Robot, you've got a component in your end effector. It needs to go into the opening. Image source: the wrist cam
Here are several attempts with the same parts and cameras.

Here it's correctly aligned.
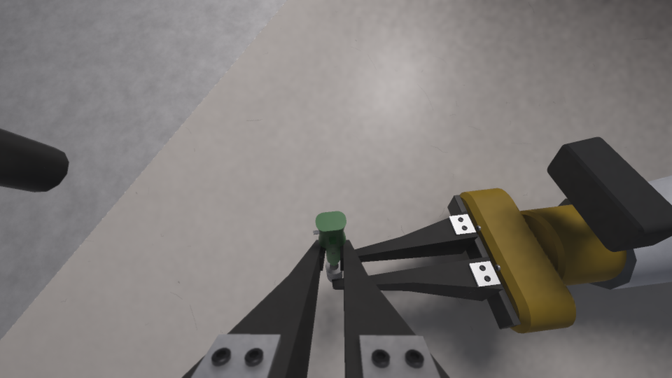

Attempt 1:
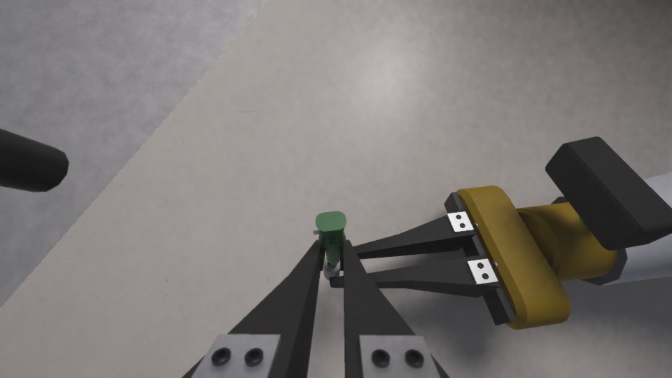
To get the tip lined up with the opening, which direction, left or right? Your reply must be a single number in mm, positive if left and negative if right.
+1.4
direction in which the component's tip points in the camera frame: [0.02, 0.59, 0.81]

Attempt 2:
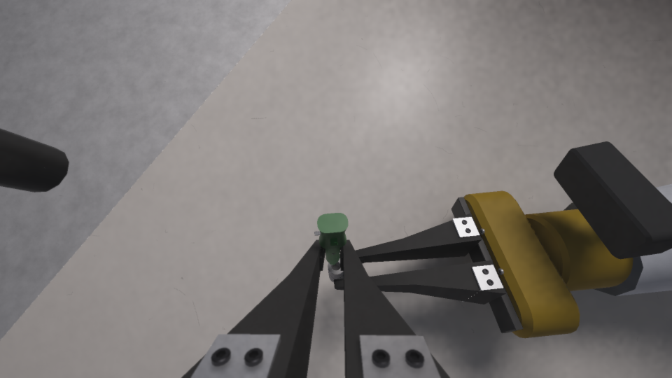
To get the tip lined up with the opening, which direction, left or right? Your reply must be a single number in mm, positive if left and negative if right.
-2.5
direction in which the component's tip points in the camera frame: [-0.01, 0.57, 0.82]

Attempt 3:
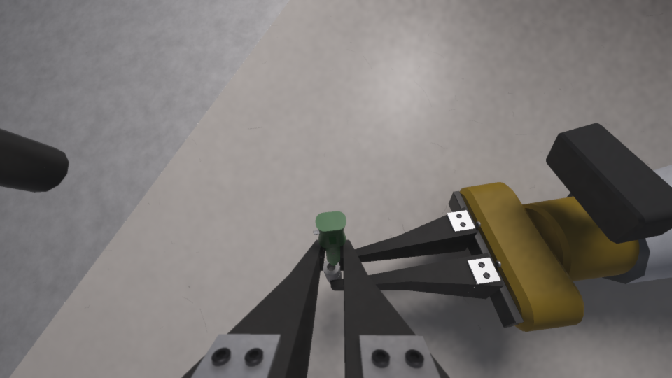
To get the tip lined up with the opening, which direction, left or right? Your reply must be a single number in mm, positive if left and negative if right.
+3.2
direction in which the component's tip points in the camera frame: [0.02, 0.59, 0.81]

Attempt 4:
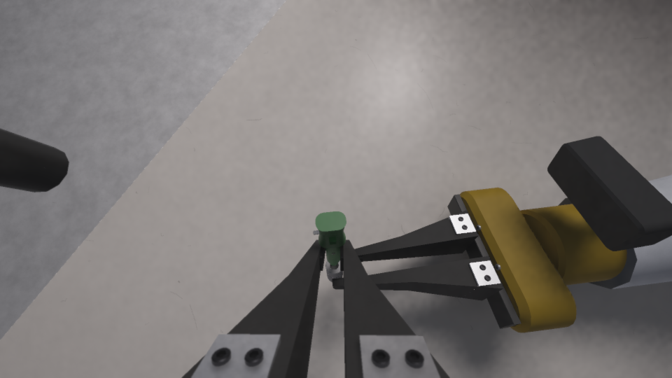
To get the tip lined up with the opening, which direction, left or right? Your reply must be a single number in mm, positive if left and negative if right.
0.0
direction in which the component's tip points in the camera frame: [0.02, 0.59, 0.81]

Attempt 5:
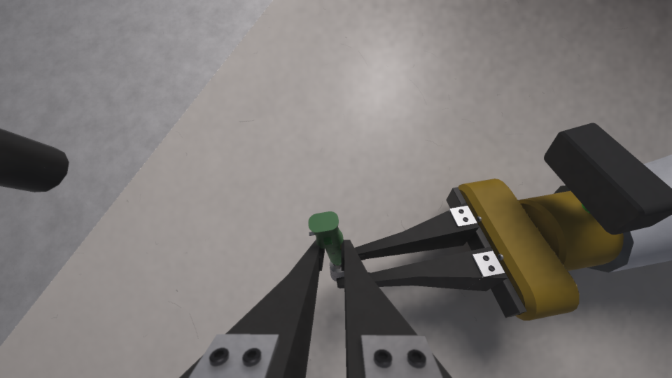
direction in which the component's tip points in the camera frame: [0.13, 0.58, 0.80]

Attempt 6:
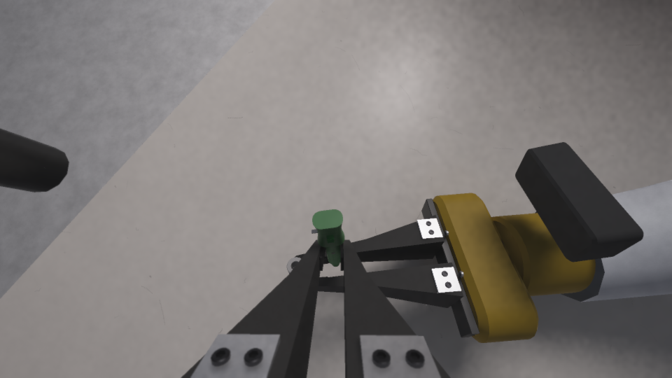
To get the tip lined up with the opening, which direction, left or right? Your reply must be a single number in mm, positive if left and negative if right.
+30.6
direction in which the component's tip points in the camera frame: [0.07, 0.61, 0.79]
